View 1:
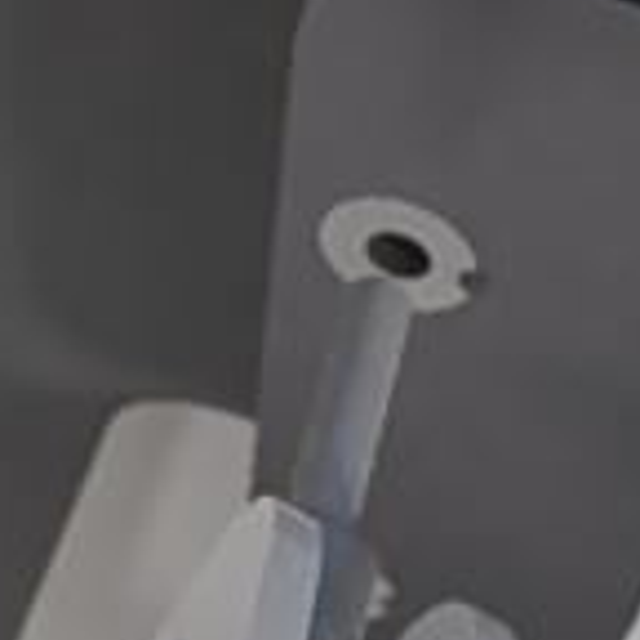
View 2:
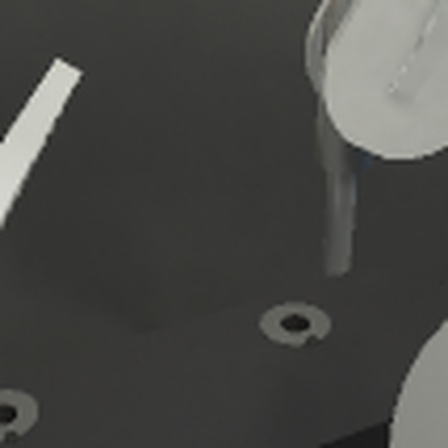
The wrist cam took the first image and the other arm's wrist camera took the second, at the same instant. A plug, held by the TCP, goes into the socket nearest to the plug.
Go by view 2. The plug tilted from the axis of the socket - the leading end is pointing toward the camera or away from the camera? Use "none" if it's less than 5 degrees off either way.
none
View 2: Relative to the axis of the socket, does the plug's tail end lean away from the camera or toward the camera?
toward
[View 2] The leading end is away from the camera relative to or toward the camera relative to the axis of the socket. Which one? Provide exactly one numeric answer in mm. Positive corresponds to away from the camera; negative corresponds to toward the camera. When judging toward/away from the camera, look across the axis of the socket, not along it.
+2.9
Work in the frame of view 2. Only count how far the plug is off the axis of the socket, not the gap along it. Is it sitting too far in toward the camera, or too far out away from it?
Too far out away from it
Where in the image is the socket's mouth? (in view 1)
(398, 255)
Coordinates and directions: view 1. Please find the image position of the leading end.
(381, 291)
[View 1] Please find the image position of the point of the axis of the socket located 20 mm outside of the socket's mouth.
(305, 516)
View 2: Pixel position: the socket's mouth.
(295, 323)
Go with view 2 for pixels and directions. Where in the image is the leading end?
(335, 269)
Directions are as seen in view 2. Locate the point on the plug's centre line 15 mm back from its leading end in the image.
(342, 179)
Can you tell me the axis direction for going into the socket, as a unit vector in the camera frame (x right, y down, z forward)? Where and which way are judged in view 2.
[-0.06, 0.84, 0.53]
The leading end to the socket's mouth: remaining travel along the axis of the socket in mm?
7.7 mm
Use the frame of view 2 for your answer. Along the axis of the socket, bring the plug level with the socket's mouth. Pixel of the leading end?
(333, 313)
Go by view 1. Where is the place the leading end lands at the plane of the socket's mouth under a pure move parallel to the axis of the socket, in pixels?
(416, 192)
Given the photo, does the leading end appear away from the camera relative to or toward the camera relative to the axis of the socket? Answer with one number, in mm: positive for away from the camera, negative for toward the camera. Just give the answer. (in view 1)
-6.3
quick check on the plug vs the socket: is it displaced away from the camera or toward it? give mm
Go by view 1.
toward the camera, 6.3 mm
